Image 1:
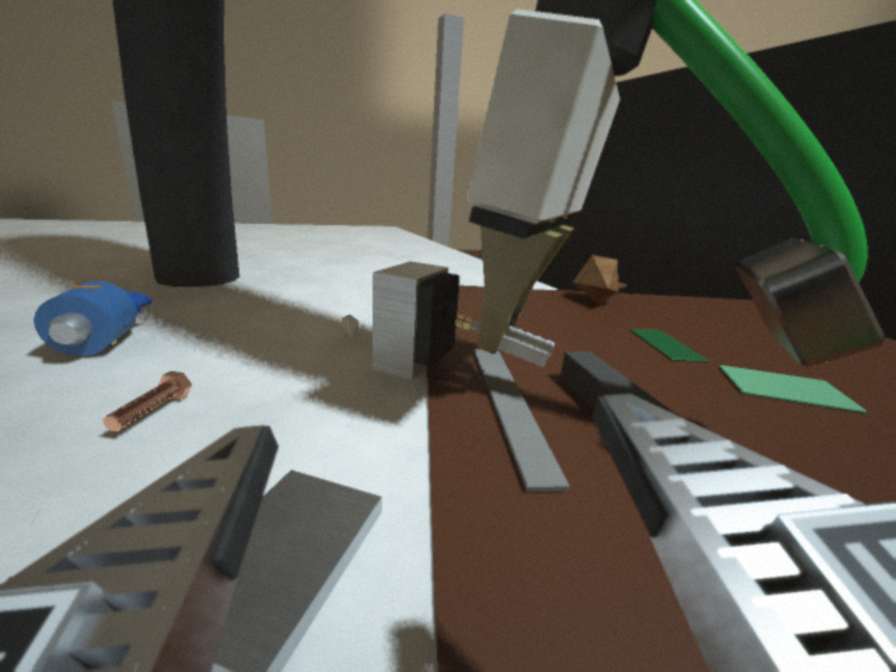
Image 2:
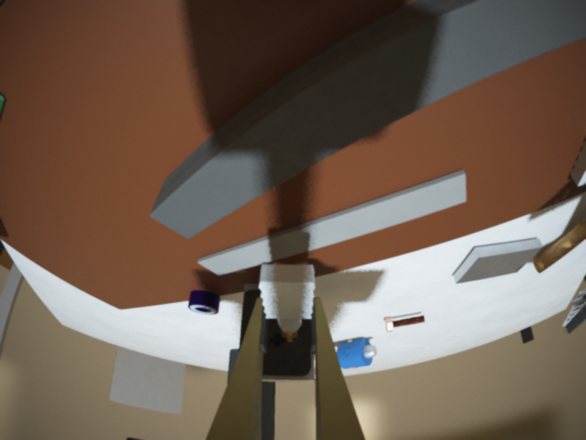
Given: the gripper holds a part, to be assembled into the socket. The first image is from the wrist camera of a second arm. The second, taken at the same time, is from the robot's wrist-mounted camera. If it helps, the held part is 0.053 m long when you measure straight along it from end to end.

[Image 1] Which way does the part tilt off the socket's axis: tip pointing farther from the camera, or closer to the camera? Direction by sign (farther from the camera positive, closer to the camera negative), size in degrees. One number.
-3

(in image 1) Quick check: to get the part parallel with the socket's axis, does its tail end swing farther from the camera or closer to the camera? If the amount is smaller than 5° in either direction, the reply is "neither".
neither

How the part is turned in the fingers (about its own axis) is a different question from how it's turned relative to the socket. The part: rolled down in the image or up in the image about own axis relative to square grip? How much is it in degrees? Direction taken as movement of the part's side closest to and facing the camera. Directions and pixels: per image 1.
0°

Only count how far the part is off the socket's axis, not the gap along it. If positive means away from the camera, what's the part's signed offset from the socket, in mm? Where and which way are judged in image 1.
-6.7 mm

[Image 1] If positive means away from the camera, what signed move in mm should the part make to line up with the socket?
+6.7 mm

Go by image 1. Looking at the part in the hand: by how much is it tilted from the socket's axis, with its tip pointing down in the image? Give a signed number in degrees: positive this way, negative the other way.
-9

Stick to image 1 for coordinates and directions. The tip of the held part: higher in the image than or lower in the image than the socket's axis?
Lower

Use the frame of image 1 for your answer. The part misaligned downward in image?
Yes

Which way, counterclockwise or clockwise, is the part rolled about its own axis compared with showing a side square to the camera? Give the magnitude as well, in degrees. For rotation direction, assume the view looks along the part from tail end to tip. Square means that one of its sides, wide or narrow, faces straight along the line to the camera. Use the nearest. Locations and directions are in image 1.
Hard to tell from this view: probably between 5° clockwise and 45° counterclockwise. A closer look or another angle would help.
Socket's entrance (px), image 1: (444, 312)
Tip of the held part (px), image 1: (457, 319)
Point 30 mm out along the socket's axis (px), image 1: (493, 321)
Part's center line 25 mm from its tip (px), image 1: (499, 335)
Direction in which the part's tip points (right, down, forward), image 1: [-0.88, -0.36, 0.30]
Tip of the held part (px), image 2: (290, 335)
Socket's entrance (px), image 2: (277, 339)
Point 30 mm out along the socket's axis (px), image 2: (272, 325)
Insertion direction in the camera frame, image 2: [0.01, 0.60, 0.80]
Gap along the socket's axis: 11.5 mm
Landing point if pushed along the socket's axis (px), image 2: (290, 339)
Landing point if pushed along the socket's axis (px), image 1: (439, 315)
